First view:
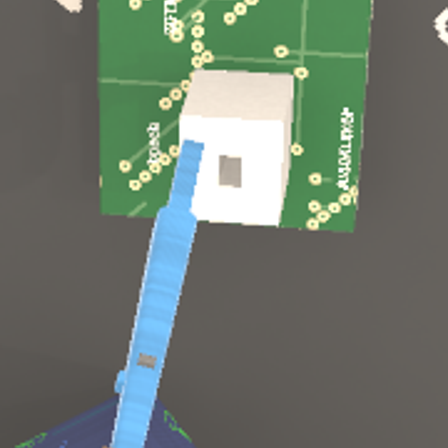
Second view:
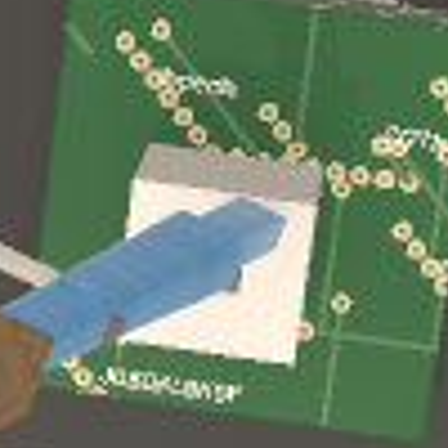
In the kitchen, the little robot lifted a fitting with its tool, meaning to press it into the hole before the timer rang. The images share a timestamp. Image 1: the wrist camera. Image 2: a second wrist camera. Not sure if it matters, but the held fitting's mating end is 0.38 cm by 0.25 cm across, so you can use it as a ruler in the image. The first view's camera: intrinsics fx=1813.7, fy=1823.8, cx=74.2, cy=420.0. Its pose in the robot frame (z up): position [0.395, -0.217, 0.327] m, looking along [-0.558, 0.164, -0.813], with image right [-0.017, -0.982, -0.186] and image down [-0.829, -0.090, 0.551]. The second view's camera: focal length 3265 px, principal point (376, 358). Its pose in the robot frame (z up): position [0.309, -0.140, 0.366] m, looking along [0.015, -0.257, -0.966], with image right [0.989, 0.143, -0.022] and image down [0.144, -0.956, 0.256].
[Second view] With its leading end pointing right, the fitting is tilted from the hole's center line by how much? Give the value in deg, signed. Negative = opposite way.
15

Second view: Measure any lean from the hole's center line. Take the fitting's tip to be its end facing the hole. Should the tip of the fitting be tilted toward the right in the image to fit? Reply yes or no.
no

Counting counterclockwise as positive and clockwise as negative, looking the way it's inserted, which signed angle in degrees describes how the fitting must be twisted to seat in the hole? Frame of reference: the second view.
13°

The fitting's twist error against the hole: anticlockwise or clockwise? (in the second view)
The twist error is clockwise.

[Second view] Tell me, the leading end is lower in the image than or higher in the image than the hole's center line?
higher

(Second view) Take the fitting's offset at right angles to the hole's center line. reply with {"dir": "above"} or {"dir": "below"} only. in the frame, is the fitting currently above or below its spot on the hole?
{"dir": "above"}

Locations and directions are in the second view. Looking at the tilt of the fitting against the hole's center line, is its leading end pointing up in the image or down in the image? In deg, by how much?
down, 3 deg

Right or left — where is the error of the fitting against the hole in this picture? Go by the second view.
Right

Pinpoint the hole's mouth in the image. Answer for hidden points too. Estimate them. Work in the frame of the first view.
(229, 171)

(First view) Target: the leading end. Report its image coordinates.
(190, 152)

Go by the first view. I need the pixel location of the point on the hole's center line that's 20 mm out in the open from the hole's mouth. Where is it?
(208, 252)

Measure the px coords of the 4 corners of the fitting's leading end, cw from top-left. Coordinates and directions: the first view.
(183, 137), (204, 142), (197, 166), (177, 161)

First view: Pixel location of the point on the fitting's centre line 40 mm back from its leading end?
(135, 410)

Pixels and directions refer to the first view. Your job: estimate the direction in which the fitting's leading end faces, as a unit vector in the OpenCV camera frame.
[0.18, -0.75, 0.63]

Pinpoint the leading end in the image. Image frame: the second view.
(259, 222)

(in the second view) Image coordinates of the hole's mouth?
(214, 272)

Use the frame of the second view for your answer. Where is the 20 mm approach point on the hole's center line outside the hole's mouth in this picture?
(193, 341)

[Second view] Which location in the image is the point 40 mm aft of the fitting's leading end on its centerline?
(47, 326)

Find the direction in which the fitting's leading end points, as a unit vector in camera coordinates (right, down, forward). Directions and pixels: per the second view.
[0.29, -0.20, 0.94]

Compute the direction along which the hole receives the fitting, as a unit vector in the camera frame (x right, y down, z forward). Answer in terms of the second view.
[0.02, -0.26, 0.97]

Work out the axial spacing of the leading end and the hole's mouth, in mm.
1.3 mm

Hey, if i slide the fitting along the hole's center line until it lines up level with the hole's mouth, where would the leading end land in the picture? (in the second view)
(260, 218)

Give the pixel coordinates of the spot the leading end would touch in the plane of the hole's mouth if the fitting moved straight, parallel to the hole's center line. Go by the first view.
(192, 147)

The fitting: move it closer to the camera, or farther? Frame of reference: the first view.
Farther
